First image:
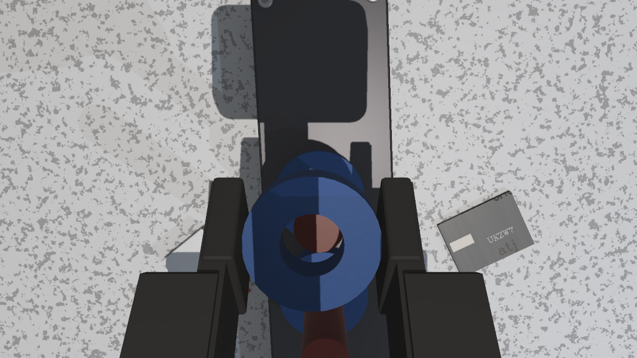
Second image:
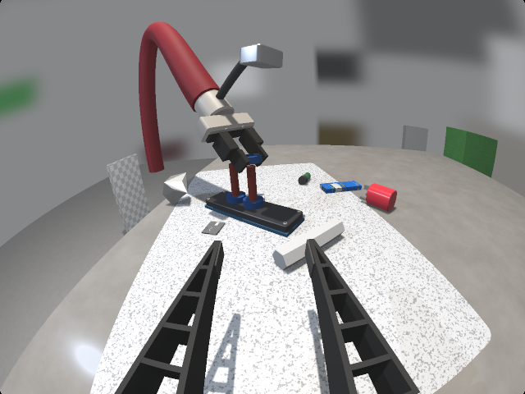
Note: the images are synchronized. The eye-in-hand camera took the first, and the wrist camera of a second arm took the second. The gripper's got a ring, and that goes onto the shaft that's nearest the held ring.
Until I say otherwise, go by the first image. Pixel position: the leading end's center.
[312, 233]
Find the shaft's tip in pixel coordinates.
[319, 227]
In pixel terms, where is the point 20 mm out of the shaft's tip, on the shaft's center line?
[319, 246]
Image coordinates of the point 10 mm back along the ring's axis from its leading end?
[311, 245]
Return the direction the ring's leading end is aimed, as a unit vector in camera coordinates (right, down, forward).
[0.01, -0.18, 0.98]
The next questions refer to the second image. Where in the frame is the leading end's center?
[251, 162]
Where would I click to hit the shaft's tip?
[250, 166]
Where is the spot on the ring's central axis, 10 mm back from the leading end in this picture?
[250, 155]
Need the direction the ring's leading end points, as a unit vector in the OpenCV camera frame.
[0.09, 0.93, 0.36]
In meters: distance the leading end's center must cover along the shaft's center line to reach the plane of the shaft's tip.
0.0051 m
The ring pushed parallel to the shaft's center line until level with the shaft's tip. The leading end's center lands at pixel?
[251, 165]
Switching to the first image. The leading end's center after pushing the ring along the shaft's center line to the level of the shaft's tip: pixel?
[312, 229]
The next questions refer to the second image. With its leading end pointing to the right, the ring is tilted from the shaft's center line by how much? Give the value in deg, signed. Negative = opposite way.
2
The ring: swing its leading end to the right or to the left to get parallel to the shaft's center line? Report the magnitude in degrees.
Left, 2°
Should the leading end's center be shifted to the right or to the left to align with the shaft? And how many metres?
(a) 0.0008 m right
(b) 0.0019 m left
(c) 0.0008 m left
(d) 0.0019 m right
c
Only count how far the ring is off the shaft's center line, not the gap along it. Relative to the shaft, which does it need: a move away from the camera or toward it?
toward
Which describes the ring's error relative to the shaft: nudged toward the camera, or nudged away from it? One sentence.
It's nudged away from the camera.
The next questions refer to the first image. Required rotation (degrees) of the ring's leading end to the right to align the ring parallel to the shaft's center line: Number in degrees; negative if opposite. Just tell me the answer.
0
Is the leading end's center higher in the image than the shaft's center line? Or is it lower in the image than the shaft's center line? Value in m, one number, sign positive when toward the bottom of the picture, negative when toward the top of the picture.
0.0004
